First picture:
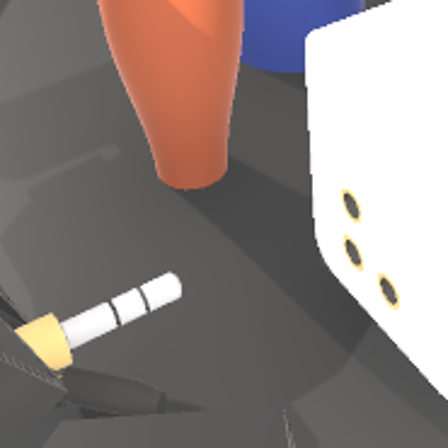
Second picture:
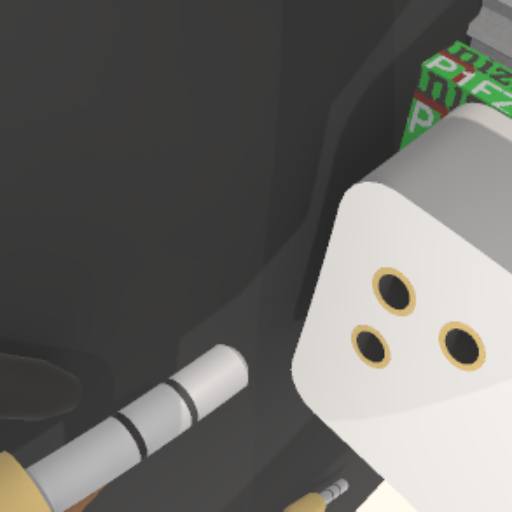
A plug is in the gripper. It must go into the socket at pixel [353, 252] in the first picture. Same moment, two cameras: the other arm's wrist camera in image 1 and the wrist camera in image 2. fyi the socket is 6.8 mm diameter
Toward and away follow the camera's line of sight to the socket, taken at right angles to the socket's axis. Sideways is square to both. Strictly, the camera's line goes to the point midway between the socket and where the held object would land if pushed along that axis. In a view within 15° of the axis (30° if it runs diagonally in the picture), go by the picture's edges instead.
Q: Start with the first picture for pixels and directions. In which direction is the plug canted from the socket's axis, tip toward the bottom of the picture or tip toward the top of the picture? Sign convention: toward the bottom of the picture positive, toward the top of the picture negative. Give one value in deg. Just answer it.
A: -1
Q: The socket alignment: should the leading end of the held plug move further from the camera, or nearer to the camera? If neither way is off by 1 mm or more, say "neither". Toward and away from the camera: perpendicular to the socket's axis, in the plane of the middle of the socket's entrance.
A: Nearer
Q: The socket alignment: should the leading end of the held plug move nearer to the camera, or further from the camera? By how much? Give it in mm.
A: 11.3 mm nearer
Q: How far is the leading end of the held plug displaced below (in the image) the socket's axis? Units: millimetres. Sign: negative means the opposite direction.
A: -10.8
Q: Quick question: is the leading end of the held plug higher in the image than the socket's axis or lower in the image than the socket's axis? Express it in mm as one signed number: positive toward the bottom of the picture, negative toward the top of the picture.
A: -10.8
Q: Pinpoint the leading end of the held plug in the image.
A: (177, 283)
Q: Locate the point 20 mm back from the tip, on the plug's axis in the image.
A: (101, 319)
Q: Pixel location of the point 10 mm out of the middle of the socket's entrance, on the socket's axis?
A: (318, 269)
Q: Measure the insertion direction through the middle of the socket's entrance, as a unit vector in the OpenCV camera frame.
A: [0.85, -0.31, 0.41]
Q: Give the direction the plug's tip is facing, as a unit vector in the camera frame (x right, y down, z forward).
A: [0.85, -0.32, 0.43]
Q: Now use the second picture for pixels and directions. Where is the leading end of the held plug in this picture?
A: (236, 362)
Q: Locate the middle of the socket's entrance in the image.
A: (393, 292)
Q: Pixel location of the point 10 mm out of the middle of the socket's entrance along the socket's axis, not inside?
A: (358, 323)
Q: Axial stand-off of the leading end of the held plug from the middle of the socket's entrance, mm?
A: 39.8 mm
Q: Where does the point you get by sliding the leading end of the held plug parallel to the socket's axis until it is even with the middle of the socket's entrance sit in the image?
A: (415, 220)
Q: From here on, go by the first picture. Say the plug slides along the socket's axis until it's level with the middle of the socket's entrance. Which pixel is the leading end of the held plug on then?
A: (319, 219)
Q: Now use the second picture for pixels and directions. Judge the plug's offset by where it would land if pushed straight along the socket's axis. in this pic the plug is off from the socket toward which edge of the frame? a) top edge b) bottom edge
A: a
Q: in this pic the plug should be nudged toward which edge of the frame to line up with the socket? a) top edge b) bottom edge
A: b
